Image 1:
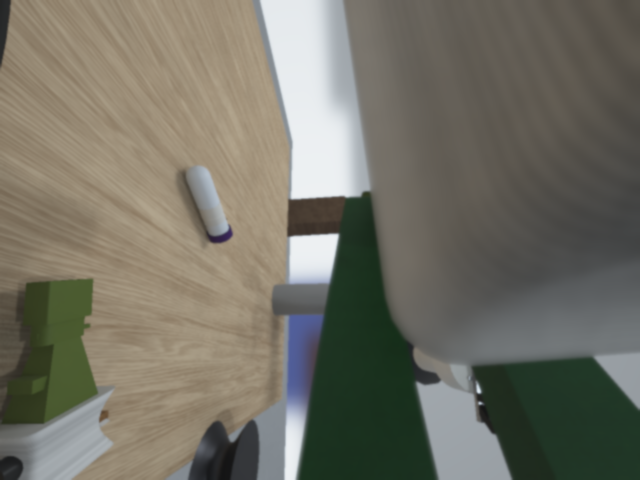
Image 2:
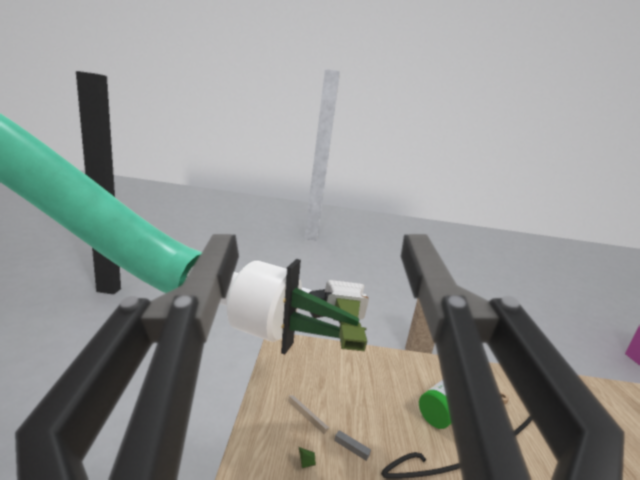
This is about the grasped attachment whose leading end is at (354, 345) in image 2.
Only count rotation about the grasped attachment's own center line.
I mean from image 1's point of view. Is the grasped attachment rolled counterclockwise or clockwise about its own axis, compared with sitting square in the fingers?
Counterclockwise
